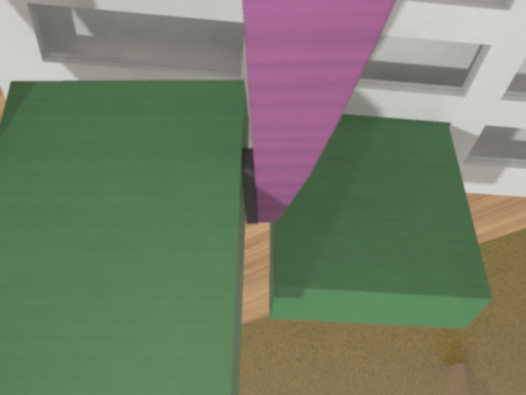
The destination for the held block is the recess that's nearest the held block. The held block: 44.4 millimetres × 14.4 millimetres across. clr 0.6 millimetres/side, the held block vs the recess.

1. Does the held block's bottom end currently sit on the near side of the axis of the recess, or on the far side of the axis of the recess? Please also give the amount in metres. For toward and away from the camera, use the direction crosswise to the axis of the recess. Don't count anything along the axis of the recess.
near side, 0.0018 m

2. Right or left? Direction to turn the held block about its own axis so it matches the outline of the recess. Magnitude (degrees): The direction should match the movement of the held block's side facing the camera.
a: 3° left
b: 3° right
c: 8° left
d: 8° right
d

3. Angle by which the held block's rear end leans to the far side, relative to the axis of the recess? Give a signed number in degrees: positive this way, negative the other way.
12

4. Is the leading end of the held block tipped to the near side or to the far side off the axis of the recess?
near side

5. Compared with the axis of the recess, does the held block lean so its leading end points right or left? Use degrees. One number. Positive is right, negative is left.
-3
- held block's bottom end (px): (136, 100)
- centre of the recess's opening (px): (140, 42)
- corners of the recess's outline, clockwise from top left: (26, 2), (245, 22), (240, 78), (42, 61)
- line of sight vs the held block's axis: 57°
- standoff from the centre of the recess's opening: 0.0195 m
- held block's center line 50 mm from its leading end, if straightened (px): (87, 338)
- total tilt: 12°
